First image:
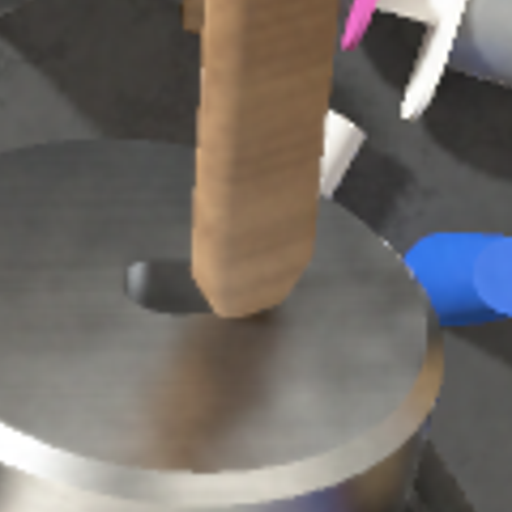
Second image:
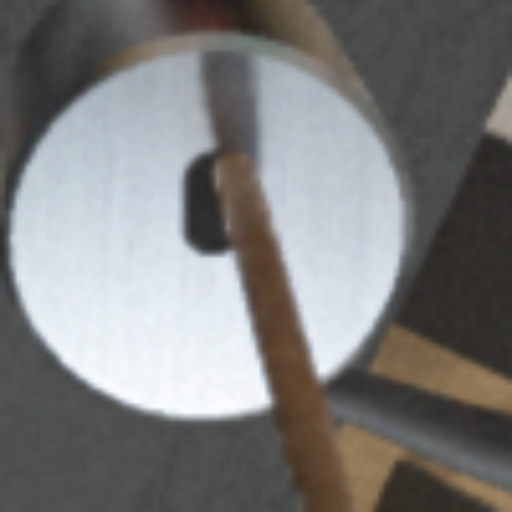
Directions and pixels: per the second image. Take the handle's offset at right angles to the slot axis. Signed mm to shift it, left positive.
3.4 mm

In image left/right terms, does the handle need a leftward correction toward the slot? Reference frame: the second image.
Yes

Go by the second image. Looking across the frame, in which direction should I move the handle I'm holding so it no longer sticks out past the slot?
To the left.

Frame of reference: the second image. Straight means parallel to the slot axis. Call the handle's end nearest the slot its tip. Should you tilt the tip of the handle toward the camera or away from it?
away

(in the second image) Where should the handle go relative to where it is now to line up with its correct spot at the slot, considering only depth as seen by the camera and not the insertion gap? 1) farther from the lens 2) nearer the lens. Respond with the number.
1

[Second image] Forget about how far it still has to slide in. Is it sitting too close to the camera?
Yes

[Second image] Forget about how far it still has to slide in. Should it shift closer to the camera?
No

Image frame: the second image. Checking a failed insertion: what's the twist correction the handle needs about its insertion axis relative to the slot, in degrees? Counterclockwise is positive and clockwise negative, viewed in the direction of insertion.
-20.2°
